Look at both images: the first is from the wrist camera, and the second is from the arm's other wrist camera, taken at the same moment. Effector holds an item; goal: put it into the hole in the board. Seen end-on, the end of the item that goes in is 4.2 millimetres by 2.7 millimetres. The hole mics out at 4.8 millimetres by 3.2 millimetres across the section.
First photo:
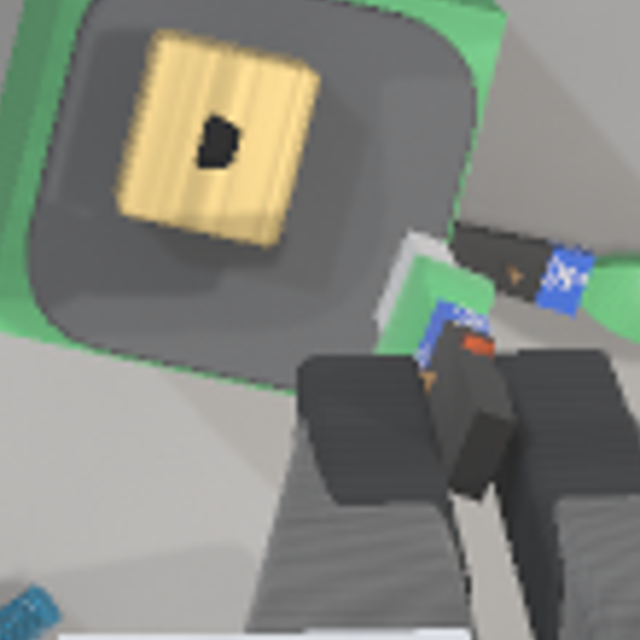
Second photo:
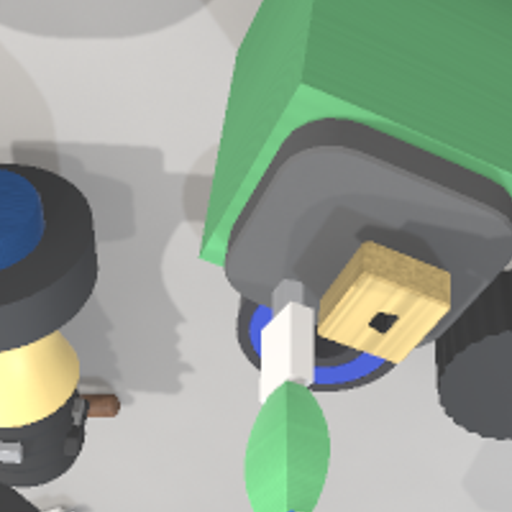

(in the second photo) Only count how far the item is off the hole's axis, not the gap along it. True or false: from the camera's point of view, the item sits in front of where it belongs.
True

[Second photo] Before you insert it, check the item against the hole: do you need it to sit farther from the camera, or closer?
Farther

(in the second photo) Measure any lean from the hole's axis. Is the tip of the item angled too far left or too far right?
Too far left

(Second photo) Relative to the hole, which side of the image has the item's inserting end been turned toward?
Left

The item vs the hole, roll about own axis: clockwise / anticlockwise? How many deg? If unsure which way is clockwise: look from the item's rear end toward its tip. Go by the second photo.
Can't tell exactly from this view: somewhere between 28 degrees clockwise and 1 degree clockwise. I'd look again from closer, or from another side.

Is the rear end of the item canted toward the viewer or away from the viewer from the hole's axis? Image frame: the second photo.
Away
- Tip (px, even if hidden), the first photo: [406, 266]
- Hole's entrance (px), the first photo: [219, 143]
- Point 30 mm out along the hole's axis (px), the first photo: [263, 217]
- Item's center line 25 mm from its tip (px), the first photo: [431, 331]
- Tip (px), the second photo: [286, 287]
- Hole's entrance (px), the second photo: [382, 322]
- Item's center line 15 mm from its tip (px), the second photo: [286, 385]
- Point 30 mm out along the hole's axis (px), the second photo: [370, 508]
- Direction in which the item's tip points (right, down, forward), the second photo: [0.00, -0.81, 0.58]
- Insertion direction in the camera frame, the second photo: [0.10, -0.78, 0.62]
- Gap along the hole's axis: 5 mm
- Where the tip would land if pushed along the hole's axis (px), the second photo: [290, 256]
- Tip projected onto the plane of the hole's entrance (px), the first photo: [394, 252]

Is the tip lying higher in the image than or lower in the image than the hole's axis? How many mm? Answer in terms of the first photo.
Lower, 10 mm

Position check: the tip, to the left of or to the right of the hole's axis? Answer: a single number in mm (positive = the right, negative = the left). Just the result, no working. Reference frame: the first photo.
15

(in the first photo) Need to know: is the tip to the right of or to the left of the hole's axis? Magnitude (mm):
Right, 15 mm
